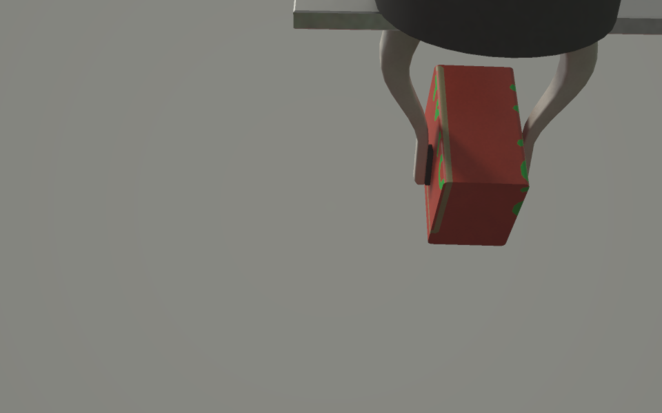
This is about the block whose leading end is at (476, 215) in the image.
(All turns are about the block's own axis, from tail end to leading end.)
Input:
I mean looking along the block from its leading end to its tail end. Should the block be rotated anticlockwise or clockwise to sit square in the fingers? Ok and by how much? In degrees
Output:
2° anticlockwise

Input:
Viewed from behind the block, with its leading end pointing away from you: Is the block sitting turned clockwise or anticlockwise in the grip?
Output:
anticlockwise

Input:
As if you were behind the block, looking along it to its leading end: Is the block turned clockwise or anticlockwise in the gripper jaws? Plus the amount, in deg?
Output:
2° anticlockwise

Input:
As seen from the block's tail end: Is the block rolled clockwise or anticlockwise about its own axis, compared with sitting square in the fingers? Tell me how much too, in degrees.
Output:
2° anticlockwise
